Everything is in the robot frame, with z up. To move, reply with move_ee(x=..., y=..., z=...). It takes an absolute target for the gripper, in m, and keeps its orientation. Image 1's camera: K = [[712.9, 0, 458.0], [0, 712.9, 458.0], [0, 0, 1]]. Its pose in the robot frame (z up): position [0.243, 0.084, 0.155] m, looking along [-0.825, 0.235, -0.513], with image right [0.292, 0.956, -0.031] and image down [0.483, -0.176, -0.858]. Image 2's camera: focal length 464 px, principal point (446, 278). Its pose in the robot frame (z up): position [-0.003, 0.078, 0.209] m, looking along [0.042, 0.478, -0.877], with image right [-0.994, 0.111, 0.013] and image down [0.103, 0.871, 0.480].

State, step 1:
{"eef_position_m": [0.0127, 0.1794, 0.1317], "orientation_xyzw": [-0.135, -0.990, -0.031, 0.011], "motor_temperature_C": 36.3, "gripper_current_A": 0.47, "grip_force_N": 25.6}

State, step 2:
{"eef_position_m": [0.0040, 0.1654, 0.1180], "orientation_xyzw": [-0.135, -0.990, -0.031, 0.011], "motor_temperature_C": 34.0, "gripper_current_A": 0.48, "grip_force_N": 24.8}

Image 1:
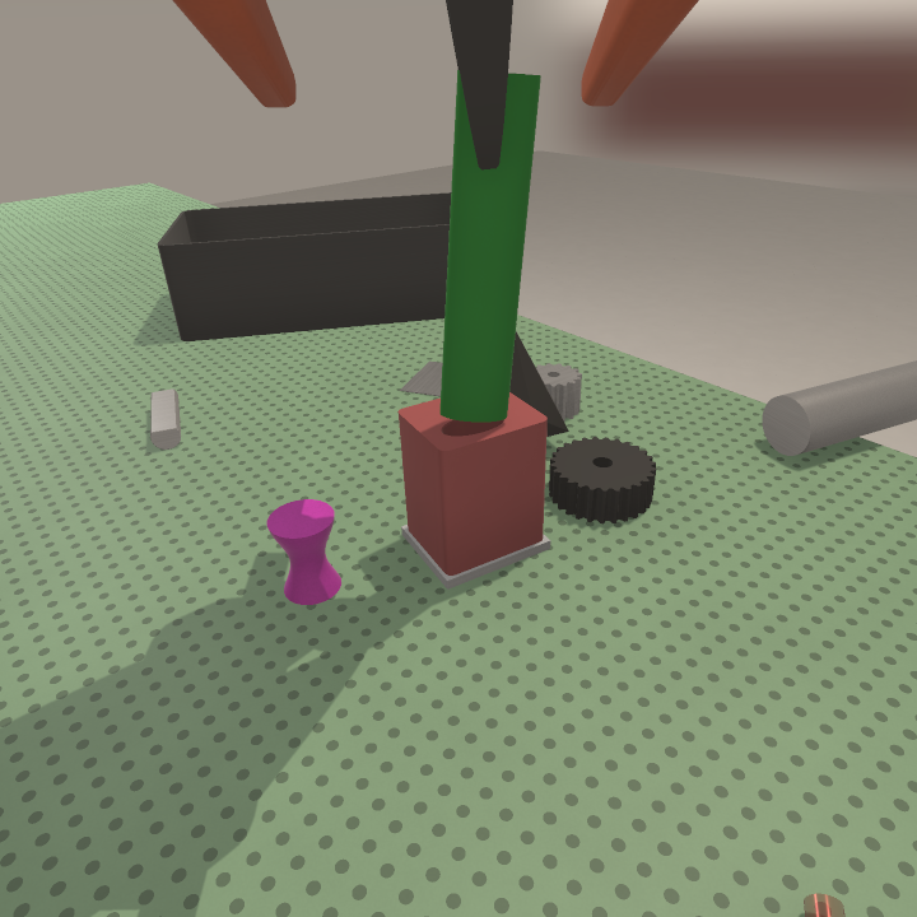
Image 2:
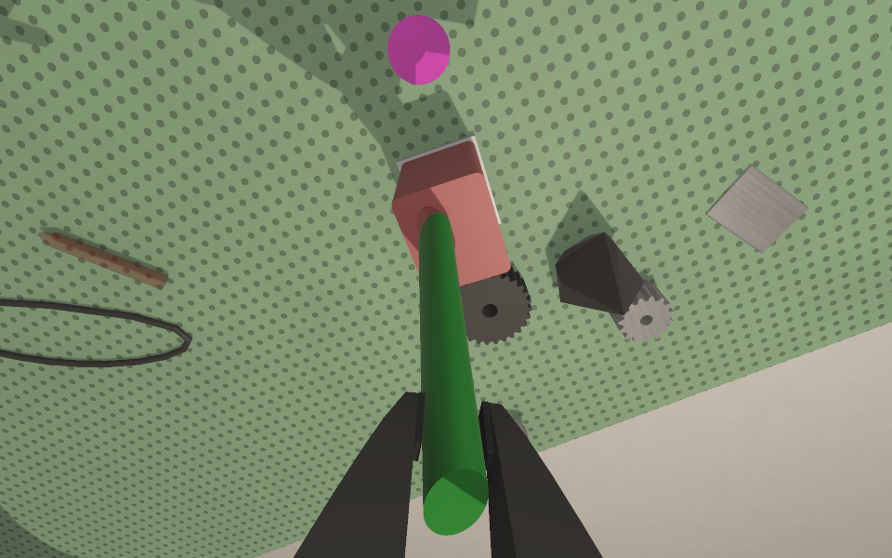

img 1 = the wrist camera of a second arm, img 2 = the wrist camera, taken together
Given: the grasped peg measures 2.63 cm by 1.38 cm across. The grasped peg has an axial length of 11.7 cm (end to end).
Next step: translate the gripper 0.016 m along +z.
move_ee(x=0.0040, y=0.1654, z=0.1340)

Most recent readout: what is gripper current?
0.48 A
